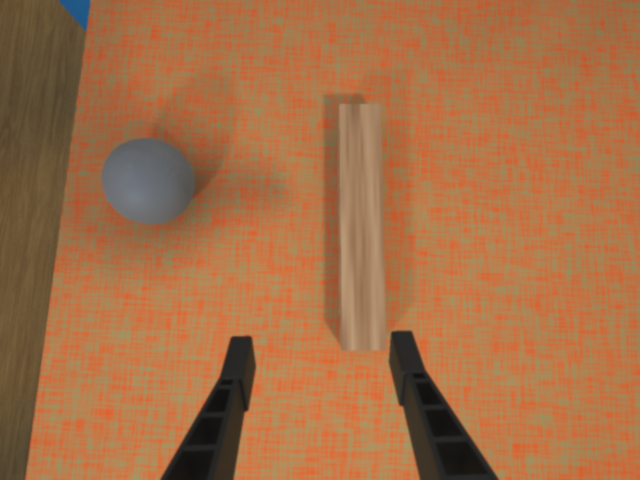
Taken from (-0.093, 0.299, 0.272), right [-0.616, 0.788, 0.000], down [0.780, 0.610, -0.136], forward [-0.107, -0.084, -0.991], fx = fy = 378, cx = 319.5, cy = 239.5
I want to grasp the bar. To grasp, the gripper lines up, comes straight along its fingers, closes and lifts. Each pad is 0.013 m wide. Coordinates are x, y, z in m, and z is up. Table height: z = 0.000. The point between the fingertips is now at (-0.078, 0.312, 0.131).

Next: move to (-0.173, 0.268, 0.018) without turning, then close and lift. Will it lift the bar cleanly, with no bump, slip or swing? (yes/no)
yes

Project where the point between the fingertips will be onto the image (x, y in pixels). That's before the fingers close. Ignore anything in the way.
(355, 173)

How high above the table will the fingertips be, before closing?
0.018 m

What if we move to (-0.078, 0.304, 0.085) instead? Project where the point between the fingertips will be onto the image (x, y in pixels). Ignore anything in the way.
(307, 324)

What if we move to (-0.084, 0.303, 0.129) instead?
(312, 319)

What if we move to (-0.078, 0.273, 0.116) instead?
(246, 283)

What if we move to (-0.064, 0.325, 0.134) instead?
(326, 404)

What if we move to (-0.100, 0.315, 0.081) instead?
(353, 301)

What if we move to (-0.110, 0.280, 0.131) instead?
(308, 226)

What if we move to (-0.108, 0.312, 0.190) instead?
(409, 277)

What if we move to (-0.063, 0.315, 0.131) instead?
(302, 385)
